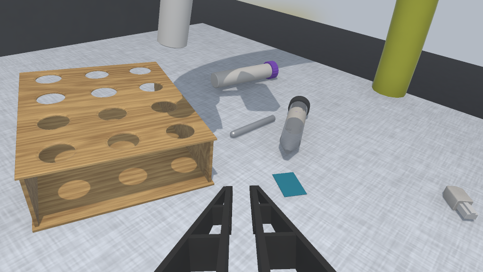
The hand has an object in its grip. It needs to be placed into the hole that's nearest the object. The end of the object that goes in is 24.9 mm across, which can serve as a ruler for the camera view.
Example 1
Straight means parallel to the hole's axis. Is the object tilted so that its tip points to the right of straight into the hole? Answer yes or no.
no
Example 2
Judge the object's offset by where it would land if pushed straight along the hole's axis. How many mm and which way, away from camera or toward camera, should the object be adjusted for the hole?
7.6 mm toward the camera.
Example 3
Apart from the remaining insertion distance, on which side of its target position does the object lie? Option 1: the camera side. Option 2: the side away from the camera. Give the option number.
2
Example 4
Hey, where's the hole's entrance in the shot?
(180, 129)
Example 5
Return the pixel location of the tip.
(172, 43)
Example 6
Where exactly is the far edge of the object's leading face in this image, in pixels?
(172, 39)
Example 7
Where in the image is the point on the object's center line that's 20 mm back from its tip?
(174, 19)
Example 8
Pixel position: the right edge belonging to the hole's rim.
(194, 129)
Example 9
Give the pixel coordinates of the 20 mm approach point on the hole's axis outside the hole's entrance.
(180, 111)
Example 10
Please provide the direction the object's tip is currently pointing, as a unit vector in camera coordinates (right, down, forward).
[-0.21, 0.82, 0.53]
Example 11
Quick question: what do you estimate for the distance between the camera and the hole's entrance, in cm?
32.7 cm
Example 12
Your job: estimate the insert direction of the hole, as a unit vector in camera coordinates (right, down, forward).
[-0.09, 0.84, 0.53]
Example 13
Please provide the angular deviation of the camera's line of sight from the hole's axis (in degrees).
58.4
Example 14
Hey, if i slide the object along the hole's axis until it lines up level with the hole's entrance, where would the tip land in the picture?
(173, 125)
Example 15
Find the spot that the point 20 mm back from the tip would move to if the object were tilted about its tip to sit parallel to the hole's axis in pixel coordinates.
(171, 19)
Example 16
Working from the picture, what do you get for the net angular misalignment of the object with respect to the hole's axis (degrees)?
7.0
